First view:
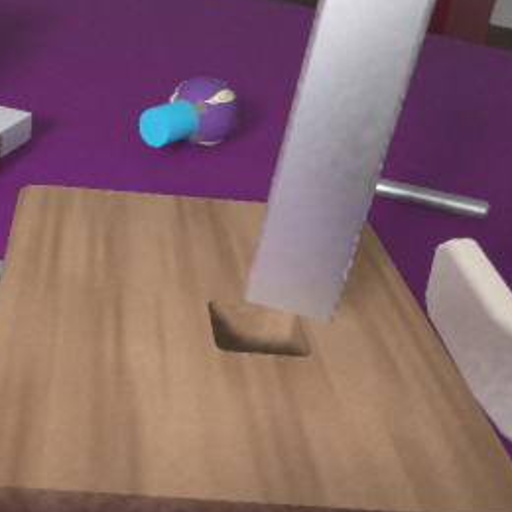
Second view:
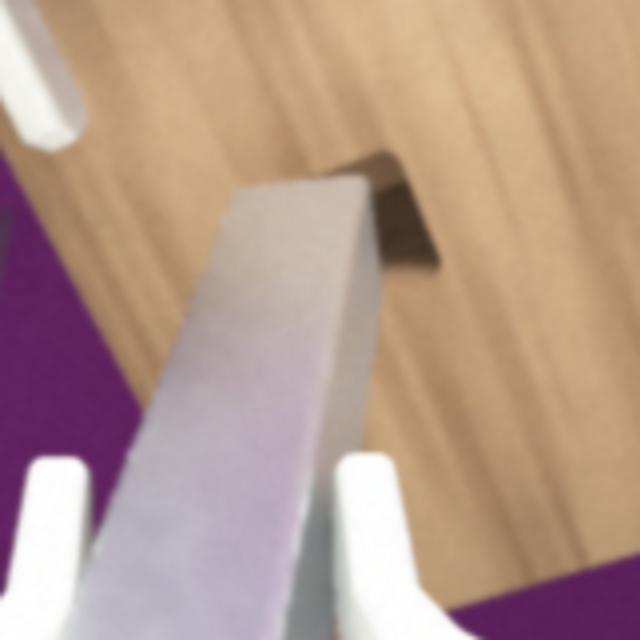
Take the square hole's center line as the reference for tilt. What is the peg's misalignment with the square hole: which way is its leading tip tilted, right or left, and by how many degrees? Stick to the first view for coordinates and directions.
Left, 4 degrees
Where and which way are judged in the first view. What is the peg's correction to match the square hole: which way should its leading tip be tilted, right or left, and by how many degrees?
Right, 4 degrees
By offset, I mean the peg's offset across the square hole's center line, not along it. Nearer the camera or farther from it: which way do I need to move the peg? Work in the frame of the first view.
Farther from it.
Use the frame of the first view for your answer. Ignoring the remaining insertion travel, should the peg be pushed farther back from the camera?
Yes.
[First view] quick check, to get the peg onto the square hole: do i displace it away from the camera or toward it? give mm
away from the camera, 4.2 mm
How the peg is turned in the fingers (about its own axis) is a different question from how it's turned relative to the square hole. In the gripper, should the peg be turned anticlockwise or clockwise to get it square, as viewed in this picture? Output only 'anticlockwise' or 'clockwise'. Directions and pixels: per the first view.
clockwise
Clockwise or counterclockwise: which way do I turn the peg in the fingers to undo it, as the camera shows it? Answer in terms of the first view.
clockwise
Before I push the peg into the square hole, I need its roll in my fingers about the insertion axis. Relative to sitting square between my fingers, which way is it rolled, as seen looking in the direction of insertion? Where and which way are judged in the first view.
Counterclockwise
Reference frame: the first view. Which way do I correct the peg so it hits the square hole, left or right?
left
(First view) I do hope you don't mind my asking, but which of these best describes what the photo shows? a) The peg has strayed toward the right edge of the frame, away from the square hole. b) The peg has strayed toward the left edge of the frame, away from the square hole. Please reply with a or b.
a
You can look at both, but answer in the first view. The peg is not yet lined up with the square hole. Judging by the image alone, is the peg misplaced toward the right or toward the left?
Toward the right
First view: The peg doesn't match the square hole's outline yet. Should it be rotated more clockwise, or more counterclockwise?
It should be rotated more counterclockwise.
